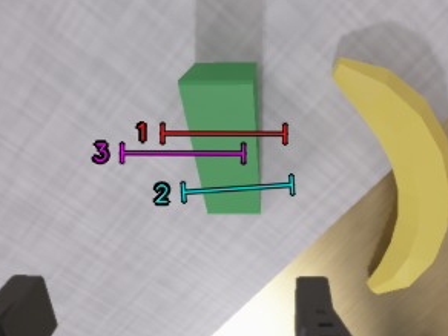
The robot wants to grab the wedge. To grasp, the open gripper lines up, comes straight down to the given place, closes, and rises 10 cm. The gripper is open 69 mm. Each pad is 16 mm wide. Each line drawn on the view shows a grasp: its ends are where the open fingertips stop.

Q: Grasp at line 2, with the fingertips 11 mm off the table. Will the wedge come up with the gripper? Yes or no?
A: Yes
